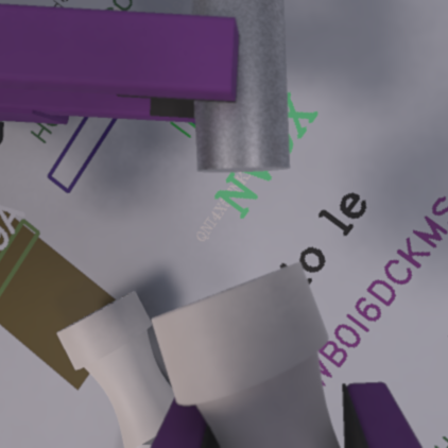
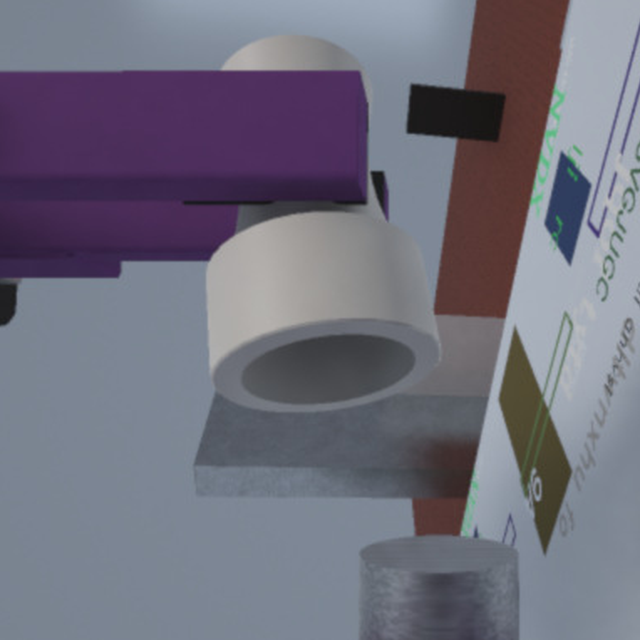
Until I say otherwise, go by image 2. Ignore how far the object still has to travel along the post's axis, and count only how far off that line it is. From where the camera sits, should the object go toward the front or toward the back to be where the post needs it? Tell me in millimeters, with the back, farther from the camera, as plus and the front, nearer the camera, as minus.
+1.9 mm

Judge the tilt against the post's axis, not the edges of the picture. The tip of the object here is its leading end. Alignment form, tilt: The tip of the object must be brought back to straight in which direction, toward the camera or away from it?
The tip must be brought back 20° away from the camera.

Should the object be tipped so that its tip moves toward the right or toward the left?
Its tip should move toward the left.

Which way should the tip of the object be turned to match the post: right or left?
Left

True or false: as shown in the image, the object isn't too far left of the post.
False

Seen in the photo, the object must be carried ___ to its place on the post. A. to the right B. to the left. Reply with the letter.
A
